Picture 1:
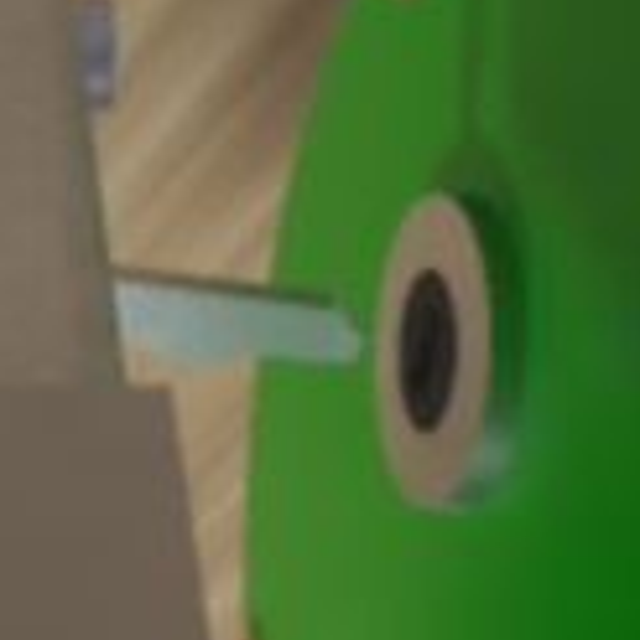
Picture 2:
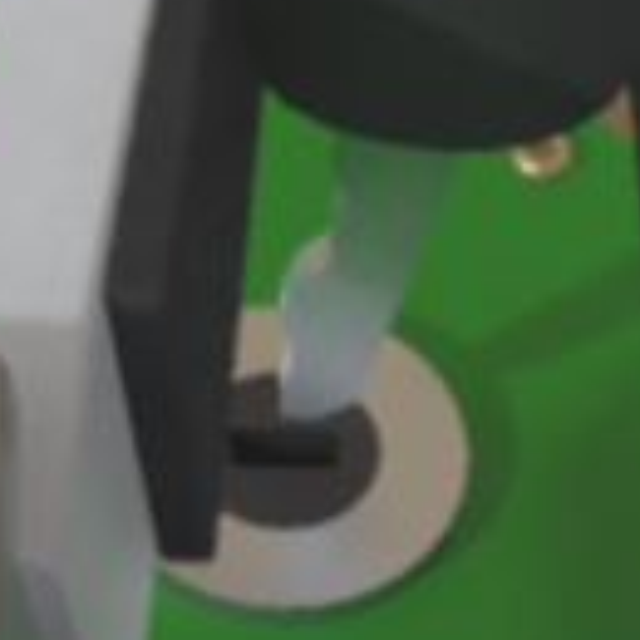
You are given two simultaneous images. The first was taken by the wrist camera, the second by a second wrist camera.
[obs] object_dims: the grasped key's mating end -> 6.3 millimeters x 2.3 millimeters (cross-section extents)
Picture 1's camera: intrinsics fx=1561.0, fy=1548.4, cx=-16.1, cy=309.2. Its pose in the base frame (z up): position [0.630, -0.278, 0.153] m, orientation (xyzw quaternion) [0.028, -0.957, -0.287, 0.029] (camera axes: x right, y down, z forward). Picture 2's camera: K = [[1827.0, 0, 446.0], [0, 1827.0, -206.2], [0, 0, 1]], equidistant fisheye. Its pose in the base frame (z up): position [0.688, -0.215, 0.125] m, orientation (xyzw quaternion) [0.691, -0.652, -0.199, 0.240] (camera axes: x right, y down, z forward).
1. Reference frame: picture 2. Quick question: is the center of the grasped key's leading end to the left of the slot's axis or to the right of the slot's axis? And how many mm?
0.8 mm right
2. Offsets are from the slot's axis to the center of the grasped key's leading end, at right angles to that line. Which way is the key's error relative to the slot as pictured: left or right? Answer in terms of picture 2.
Right
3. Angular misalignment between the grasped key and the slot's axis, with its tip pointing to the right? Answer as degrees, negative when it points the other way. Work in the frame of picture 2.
-10
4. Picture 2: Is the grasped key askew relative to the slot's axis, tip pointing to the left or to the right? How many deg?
10 degrees left
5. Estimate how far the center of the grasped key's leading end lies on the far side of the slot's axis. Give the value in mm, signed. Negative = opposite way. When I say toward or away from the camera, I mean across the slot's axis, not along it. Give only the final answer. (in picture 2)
-0.2
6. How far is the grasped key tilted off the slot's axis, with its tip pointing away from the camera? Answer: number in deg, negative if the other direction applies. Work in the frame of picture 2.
+6
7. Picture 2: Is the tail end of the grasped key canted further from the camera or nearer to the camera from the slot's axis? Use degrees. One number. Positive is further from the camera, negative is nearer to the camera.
-6
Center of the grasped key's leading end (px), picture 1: (353, 341)
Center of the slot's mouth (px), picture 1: (426, 351)
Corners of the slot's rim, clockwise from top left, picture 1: (431, 300), (443, 322), (421, 401), (410, 377)
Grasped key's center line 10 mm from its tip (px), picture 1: (225, 324)
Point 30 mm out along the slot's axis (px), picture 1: (17, 336)
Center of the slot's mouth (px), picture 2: (284, 448)
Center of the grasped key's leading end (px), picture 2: (297, 401)
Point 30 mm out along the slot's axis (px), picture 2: (288, 127)
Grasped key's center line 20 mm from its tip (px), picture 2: (364, 220)
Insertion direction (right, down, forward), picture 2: [-0.07, 0.81, 0.59]
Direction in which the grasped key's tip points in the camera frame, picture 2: [-0.24, 0.73, 0.64]
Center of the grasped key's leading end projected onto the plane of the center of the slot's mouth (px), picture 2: (296, 451)
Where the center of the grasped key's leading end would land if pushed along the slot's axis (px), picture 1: (429, 343)
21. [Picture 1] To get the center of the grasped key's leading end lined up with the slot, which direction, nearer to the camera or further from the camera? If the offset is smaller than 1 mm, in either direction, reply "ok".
ok
